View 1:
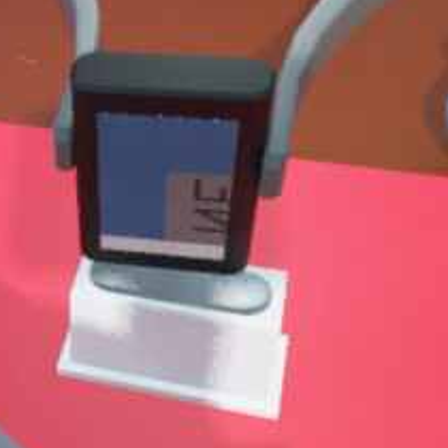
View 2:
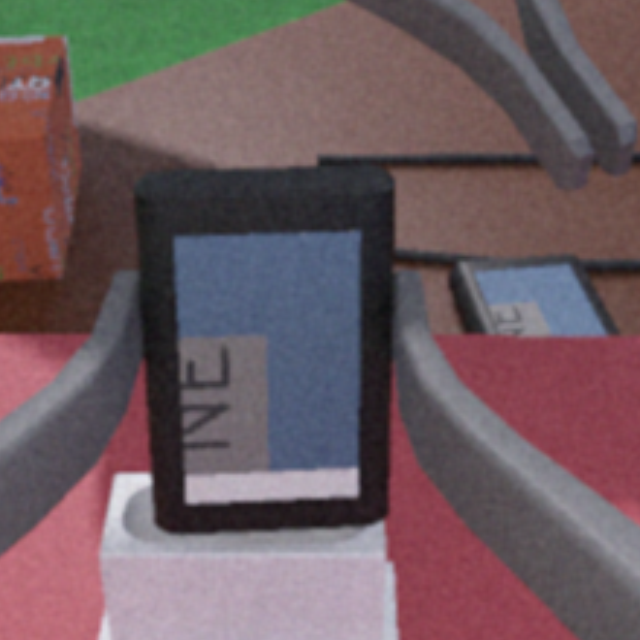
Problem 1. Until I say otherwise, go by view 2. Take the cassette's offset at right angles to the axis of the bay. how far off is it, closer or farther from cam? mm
closer, 4.0 mm
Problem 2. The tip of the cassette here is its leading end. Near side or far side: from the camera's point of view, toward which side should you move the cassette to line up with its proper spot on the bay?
Far side
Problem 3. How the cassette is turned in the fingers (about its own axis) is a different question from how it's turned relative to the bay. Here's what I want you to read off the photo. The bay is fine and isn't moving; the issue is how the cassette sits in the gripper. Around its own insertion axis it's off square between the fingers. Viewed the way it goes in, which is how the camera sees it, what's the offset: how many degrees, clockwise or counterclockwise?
5 degrees counterclockwise
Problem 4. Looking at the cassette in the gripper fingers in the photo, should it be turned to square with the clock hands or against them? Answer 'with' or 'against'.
with
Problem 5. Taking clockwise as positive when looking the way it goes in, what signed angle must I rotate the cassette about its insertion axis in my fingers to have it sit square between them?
5°
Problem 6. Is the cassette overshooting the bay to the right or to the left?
right
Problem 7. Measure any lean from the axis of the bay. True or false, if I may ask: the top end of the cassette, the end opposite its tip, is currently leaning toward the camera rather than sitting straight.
False
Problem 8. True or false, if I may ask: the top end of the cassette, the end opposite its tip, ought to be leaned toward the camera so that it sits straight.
True
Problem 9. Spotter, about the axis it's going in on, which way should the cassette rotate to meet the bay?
Clockwise
